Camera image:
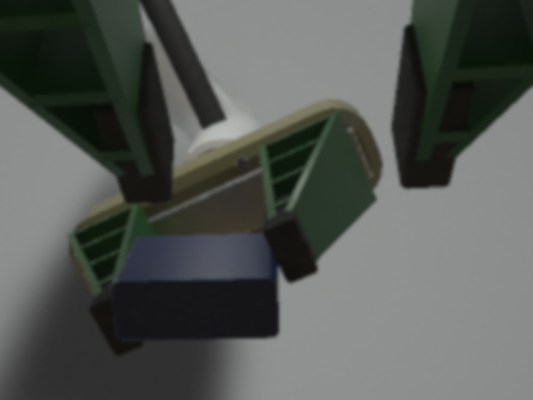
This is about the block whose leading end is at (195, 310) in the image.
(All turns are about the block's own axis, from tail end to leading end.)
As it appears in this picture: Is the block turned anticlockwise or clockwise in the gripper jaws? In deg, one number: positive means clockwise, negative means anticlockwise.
23
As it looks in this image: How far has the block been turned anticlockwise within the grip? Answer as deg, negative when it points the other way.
-23
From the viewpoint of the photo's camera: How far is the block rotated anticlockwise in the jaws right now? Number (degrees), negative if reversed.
-23
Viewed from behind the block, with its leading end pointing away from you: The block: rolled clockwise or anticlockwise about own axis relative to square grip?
anticlockwise
